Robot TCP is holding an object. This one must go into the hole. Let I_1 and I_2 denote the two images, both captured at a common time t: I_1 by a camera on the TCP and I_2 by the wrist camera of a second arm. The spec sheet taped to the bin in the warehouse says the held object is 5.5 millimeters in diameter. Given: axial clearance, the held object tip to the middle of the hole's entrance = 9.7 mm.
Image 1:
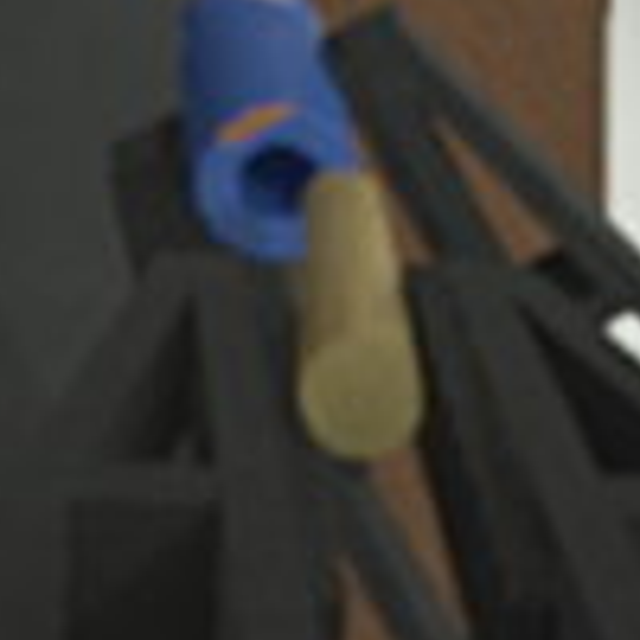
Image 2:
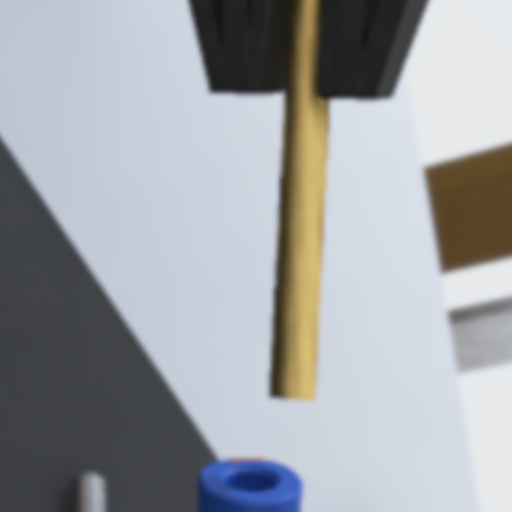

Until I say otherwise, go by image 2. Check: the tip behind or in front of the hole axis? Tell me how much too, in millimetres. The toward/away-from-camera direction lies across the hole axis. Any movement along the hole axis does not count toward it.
behind, 1.7 mm

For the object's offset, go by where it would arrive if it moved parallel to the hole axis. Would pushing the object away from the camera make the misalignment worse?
Yes

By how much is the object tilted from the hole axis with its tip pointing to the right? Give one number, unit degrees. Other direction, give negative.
0

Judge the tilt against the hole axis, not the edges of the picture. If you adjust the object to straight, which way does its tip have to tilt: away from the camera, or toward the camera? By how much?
Away from the camera, 18 degrees

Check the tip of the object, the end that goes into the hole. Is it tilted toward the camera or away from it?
Toward the camera

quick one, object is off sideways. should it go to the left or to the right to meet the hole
to the left

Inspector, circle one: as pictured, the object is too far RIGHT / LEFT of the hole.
Right
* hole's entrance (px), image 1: (277, 186)
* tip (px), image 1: (342, 208)
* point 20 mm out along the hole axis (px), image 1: (305, 321)
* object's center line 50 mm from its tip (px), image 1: (358, 371)
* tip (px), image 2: (291, 398)
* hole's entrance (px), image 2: (250, 477)
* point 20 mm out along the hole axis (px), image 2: (257, 317)
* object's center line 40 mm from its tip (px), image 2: (309, 59)
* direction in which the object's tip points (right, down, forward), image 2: [-0.05, 1.00, -0.02]
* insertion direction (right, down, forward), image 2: [0.00, 0.96, 0.29]
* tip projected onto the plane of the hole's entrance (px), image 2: (287, 474)
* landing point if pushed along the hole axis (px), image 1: (326, 148)

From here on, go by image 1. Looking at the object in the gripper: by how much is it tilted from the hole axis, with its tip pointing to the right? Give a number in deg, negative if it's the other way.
2
